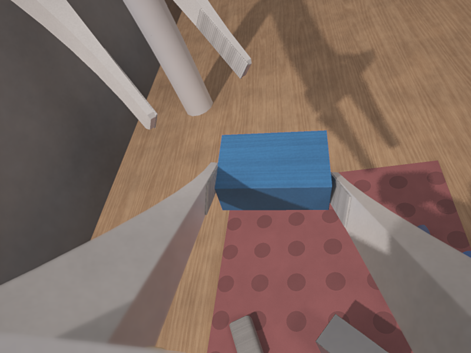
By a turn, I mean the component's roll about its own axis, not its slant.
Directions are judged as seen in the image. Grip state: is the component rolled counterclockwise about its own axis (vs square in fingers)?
Yes
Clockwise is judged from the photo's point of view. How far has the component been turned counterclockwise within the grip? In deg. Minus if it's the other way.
+9
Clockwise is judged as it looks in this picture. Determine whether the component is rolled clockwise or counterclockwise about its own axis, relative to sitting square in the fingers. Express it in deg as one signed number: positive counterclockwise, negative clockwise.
+9
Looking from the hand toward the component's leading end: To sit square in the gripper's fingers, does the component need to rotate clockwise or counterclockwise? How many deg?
Clockwise, 9 degrees
